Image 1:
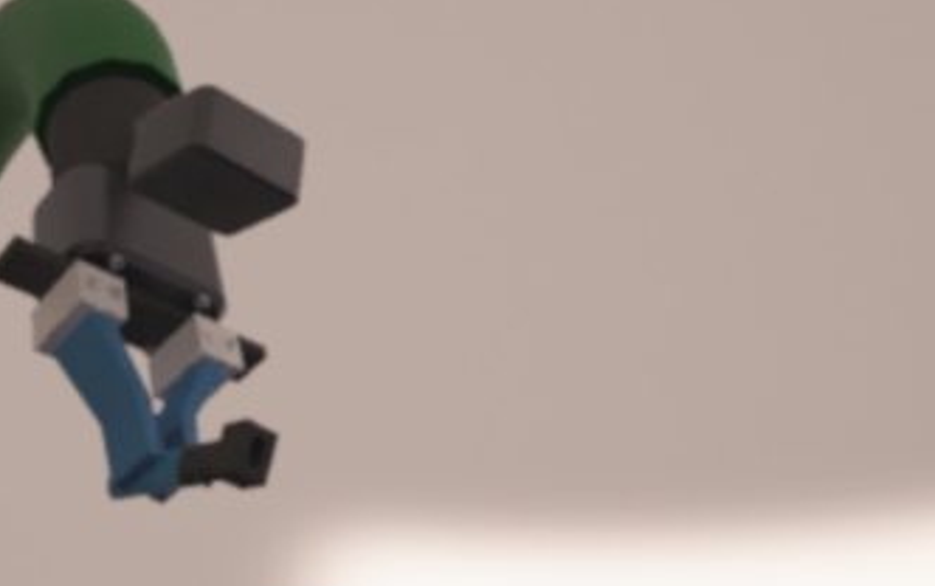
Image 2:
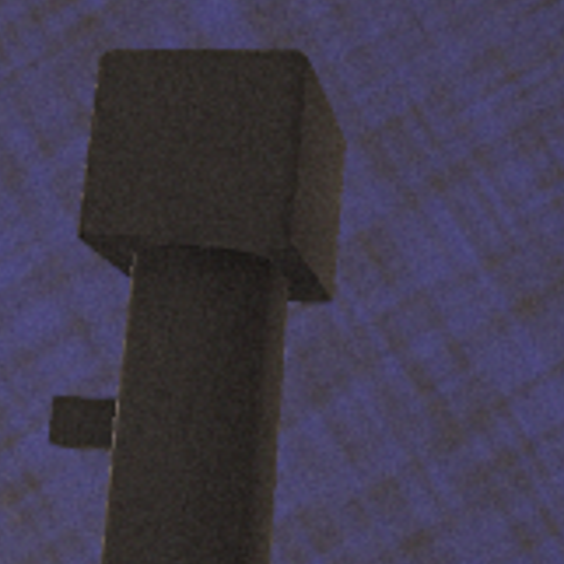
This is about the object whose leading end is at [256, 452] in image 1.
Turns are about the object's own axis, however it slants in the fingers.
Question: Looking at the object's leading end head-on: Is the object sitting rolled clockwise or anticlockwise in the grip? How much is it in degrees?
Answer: Clockwise, 7 degrees
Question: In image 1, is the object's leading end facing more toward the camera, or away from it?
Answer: Toward
